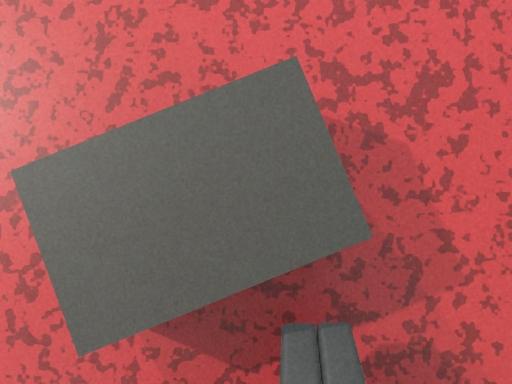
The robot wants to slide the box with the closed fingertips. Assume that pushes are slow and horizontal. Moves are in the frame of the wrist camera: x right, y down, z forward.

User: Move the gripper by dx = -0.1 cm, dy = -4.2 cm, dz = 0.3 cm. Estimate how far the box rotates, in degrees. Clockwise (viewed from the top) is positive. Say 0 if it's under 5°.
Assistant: -37

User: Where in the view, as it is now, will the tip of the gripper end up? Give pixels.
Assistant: [309, 166]

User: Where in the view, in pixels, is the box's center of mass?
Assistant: [201, 208]

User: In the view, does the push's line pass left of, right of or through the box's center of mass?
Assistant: Right of it
